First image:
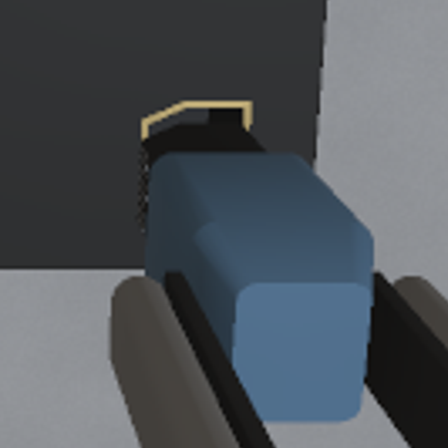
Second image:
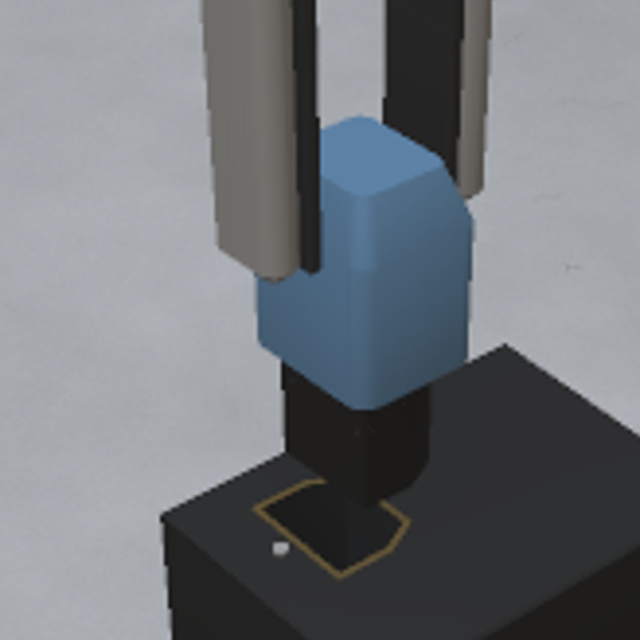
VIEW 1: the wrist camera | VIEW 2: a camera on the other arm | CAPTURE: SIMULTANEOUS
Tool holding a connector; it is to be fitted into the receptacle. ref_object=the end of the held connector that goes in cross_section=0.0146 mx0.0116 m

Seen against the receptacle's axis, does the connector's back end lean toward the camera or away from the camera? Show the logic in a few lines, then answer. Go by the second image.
If it were straight, the connector would be seen about 52° from end-on
It's seen about 54° from end-on
Its back end leans 54 - 52 = 2° away from the camera, so its tip points toward the camera
=> away
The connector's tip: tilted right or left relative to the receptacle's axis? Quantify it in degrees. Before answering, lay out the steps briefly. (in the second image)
Tip at (362, 462)
30 mm back along its center line: (362, 219)
If it were straight, that would be at (367, 224)
The difference has a component of 5.2 px left
At about 9.67 px/mm, that's 5.2 / 9.67 = 0.5 mm
Its back end leans asin(0.5 / 30) = 1° that way, so its tip points right
=> right, 1 degree
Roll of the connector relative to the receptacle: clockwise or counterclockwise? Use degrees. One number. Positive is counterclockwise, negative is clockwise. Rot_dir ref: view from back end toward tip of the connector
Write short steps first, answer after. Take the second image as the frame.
Across its tip, its midline runs from (324, 481) to (400, 443)
Matched to the receptacle, that would run from (324, 481) to (400, 443)
So it's rolled about 0°
=> 0
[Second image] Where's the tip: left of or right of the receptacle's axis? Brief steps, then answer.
Tip at (362, 462), receptacle at (338, 520)
Gap along the axis ≈ 7.6 mm
Pushed straight in, it lands at (361, 514)
Its miss has a component of 23.6 px right
Scale that way ≈ 8.37 px/mm
Offset = 23.6 / 8.37 = 2.8 mm
=> right
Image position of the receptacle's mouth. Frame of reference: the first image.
(193, 163)
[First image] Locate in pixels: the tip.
(187, 179)
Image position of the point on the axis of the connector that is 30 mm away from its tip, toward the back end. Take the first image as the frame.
(272, 311)
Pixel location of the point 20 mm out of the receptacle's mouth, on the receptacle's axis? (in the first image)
(245, 230)
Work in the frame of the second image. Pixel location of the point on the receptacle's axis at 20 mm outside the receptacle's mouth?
(339, 376)
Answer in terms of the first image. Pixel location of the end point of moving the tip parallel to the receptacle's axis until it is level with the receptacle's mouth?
(170, 156)
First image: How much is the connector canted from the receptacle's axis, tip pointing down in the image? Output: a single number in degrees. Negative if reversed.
-2
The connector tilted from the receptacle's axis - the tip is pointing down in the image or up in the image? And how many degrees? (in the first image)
up, 2 degrees
